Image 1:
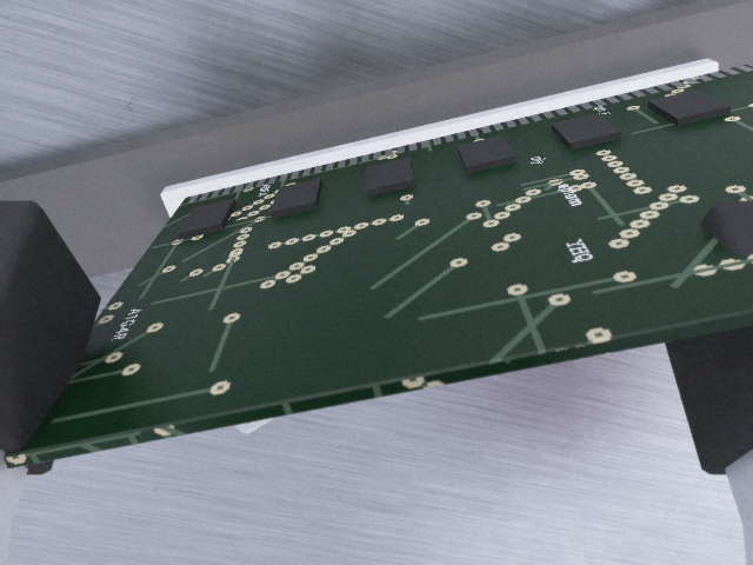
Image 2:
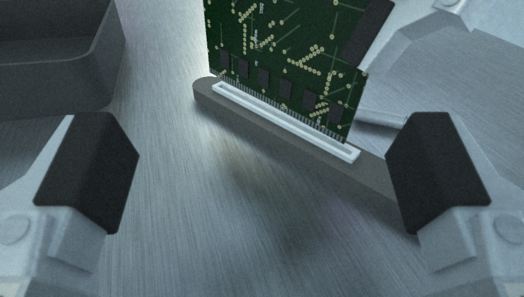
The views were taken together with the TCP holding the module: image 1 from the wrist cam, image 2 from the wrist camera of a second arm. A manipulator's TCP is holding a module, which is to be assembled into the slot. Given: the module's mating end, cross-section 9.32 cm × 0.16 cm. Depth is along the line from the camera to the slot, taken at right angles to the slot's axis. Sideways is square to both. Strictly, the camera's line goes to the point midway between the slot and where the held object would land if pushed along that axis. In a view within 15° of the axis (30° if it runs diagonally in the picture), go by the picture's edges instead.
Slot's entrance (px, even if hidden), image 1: x=434, y=152
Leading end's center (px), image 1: x=452, y=138
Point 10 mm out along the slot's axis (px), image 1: x=442, y=172
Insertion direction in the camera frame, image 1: [-0.05, -0.50, 0.87]
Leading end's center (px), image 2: x=268, y=103
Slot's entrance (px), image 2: x=276, y=114
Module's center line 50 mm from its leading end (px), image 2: x=276, y=7
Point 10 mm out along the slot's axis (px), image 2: x=278, y=99
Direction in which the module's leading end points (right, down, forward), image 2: [-0.05, 0.70, 0.71]
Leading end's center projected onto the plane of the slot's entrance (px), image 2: x=268, y=115
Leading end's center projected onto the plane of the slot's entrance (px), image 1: x=445, y=124
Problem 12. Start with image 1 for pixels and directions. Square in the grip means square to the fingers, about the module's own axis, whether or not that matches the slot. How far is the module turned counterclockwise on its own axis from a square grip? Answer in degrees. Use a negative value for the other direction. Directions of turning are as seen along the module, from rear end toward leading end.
14
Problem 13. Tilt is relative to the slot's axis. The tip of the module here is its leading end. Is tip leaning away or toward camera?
away
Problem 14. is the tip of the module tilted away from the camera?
yes
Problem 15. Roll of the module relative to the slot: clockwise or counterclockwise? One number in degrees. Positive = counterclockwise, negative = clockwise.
1
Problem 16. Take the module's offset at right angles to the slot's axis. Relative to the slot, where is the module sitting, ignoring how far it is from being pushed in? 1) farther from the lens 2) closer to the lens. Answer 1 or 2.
2
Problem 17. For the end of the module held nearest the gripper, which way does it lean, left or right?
left
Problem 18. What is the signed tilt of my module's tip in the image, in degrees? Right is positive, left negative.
2°
